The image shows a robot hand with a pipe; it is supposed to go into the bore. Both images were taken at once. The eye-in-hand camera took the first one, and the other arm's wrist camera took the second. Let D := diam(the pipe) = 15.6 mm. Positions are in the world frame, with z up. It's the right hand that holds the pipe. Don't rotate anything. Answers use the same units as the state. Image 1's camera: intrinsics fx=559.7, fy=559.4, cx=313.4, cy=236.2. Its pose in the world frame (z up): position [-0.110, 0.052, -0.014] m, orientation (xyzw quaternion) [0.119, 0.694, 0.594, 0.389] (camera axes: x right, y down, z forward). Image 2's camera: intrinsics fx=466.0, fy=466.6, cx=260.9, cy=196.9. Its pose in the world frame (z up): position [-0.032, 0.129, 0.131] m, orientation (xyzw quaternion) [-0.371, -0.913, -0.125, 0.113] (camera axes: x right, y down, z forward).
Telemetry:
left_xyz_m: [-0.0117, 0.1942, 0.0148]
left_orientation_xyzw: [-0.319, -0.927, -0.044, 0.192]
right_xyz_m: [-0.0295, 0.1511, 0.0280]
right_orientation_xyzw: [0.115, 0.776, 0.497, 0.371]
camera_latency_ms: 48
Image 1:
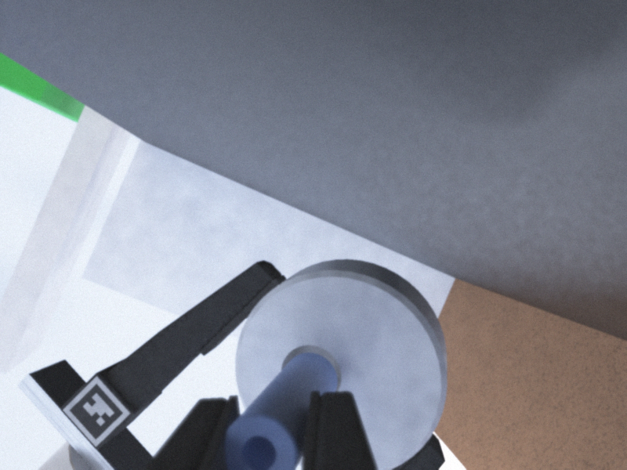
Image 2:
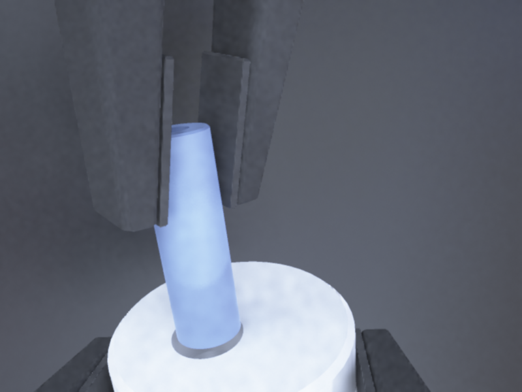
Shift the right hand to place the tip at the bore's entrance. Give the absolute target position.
[-0.0282, 0.1521, 0.0271]
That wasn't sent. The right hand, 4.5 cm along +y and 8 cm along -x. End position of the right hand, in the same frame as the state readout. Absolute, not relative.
[-0.1095, 0.1961, 0.0280]
